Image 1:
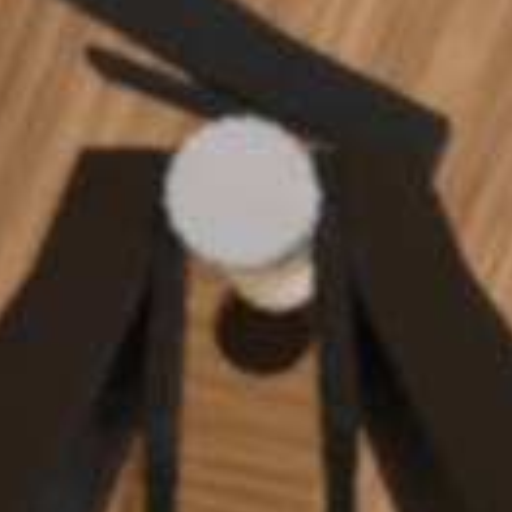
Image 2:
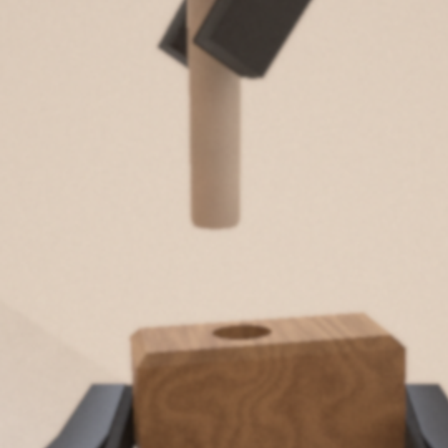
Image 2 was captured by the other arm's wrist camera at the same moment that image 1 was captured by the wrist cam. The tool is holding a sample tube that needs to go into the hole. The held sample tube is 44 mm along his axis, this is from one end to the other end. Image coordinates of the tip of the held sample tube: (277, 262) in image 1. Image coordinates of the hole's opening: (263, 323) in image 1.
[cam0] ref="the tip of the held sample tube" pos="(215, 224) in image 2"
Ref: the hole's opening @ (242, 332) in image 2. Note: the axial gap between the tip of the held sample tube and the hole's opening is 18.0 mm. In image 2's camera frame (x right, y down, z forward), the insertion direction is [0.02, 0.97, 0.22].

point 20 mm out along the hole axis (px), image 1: (266, 302)
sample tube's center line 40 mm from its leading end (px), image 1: (244, 198)
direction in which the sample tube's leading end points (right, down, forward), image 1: [0.07, 0.25, 0.97]
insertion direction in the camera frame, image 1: [0.00, 0.25, 0.97]
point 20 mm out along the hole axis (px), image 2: (238, 211)
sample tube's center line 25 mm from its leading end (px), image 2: (214, 64)
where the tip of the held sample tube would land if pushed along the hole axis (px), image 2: (219, 333)
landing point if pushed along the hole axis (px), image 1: (274, 284)
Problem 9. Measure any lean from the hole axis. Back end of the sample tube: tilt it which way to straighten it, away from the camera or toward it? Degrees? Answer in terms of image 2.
Away from the camera, 4°
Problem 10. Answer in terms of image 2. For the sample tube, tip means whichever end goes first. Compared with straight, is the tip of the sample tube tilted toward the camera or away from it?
The tip is tilted 4° away from the camera.
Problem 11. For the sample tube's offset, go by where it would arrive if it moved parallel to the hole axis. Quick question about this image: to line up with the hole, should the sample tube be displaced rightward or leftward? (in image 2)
It should be displaced rightward.
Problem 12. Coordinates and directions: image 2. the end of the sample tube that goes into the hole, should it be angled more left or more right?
right
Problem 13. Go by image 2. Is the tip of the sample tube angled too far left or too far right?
Too far left
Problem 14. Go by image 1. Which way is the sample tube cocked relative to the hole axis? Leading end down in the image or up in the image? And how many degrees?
0°
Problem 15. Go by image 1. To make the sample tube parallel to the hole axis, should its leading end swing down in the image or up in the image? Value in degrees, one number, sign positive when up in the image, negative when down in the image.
0
